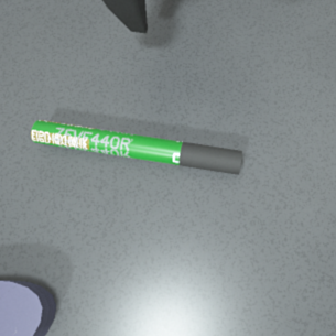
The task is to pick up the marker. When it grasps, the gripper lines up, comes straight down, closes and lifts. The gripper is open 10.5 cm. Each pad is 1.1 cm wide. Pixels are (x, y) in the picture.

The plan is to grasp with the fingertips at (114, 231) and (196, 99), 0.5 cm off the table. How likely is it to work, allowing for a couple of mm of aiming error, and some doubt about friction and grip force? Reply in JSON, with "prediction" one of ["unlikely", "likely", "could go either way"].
{"prediction": "likely"}
